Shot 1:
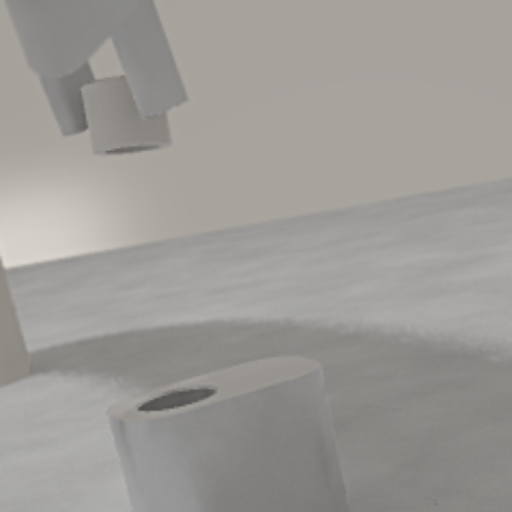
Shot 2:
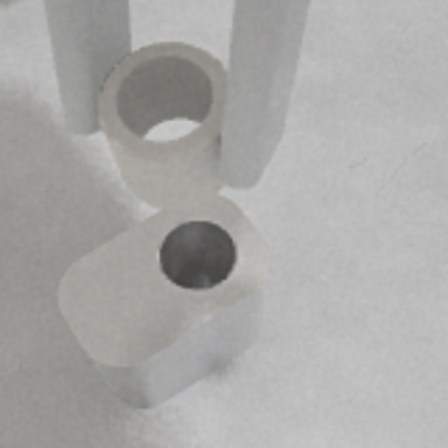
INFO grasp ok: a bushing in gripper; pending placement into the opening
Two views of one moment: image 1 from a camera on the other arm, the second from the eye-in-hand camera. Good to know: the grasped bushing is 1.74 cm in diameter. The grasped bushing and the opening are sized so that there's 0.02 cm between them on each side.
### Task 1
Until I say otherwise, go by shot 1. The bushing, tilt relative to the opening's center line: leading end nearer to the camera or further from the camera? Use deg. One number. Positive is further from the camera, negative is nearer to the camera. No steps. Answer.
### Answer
-5
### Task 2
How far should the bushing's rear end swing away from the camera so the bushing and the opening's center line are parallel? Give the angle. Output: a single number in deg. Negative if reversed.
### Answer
-5
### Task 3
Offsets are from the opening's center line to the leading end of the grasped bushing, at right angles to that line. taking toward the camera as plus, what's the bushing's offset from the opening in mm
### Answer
-11.3 mm
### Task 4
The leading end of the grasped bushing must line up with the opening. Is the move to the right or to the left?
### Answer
Left
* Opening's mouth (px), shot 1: (176, 397)
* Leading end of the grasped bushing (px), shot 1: (133, 149)
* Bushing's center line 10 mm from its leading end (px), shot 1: (124, 103)
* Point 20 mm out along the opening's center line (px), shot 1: (155, 312)
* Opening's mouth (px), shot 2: (197, 252)
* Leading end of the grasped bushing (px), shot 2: (177, 155)
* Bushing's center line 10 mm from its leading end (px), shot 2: (168, 117)
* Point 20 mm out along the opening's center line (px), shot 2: (192, 208)
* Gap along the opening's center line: 55.1 mm
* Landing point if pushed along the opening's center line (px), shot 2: (197, 299)
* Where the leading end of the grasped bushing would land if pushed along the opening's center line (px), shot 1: (189, 384)
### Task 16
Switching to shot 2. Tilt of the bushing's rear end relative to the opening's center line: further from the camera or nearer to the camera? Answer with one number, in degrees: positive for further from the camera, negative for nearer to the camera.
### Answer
-5
